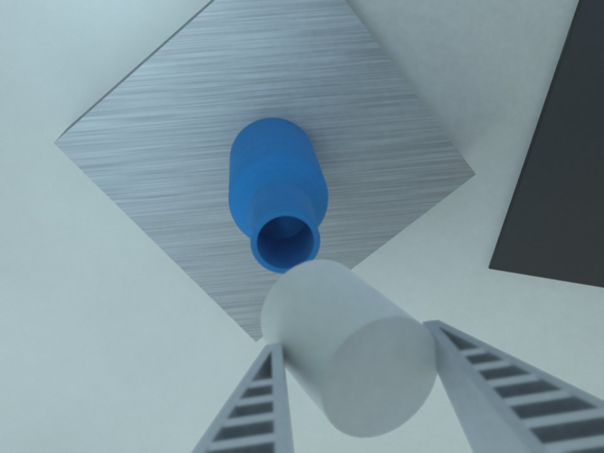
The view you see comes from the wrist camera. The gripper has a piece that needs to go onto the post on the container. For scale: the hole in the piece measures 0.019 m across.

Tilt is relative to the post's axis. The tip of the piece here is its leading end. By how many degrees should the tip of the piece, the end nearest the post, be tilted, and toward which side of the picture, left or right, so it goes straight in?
19° to the right
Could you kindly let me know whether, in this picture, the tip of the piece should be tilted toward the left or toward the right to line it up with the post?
The tip should be tilted toward the right.
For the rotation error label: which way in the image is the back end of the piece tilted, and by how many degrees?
Right, 19°
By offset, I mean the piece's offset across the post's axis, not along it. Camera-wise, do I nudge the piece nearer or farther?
nearer
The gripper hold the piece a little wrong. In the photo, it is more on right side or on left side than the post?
Right side
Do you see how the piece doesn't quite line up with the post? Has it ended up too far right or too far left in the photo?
It's ended up too far right.
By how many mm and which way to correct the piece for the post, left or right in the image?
3.2 mm left
